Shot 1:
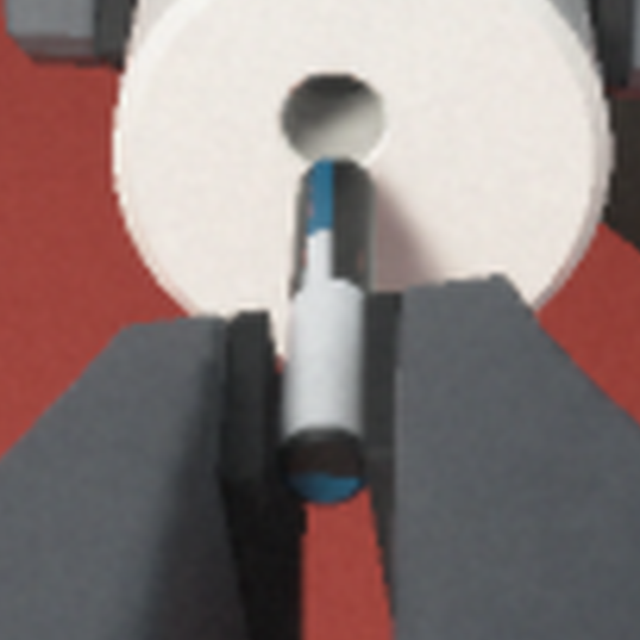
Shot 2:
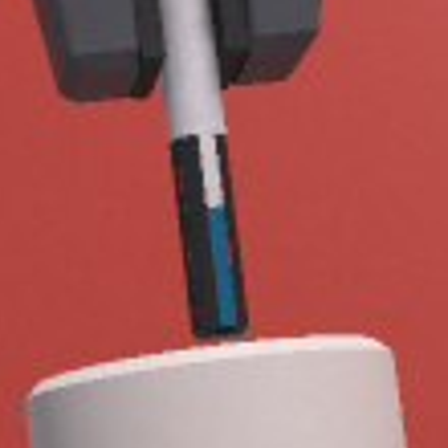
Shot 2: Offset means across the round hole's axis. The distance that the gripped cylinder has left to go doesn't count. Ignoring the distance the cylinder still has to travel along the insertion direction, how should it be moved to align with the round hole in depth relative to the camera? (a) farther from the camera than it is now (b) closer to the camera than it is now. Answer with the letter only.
b

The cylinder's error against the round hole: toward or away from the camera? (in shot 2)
Away

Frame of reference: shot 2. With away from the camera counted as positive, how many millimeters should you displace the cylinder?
-3.5 mm
